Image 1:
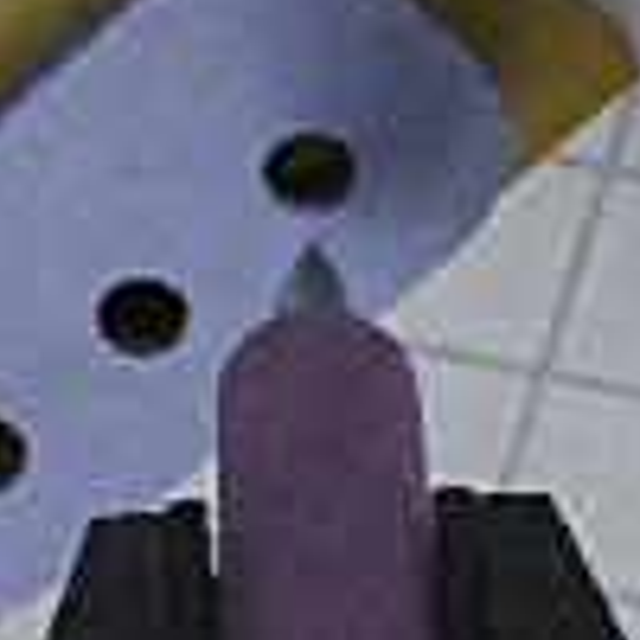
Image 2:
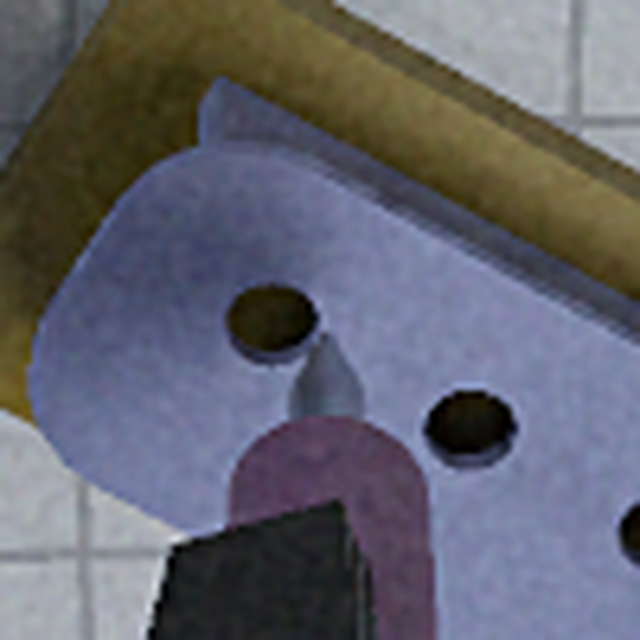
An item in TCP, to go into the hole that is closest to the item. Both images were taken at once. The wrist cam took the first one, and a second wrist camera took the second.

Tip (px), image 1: (312, 245)
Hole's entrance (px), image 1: (309, 174)
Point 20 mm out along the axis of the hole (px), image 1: (321, 345)
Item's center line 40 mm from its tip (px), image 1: (328, 624)
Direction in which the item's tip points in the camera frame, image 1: [0.02, -0.29, 0.96]
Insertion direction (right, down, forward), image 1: [0.01, -0.33, 0.95]
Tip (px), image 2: (326, 334)
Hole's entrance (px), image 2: (272, 325)
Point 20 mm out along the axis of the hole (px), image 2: (280, 498)
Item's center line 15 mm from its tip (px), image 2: (328, 469)
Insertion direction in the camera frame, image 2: [0.01, -0.33, 0.95]
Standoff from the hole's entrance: 2.9 mm
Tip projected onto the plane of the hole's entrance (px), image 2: (325, 311)
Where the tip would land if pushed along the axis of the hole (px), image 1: (310, 222)

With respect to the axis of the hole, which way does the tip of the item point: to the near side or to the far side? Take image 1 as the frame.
Far side

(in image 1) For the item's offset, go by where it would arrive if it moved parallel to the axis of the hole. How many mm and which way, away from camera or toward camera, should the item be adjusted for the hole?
3.6 mm toward the camera.

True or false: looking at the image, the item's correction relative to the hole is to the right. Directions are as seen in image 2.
False

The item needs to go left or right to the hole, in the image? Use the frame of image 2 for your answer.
Left
